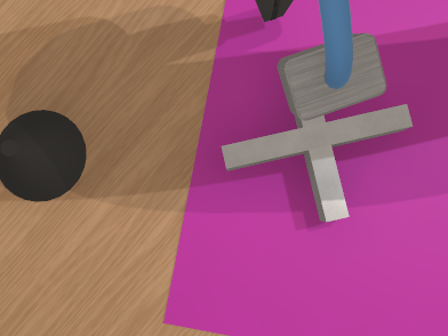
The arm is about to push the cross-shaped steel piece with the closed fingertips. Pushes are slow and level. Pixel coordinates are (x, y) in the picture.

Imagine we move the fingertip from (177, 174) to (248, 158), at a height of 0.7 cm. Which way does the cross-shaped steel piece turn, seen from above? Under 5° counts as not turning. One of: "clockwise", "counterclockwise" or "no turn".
no turn
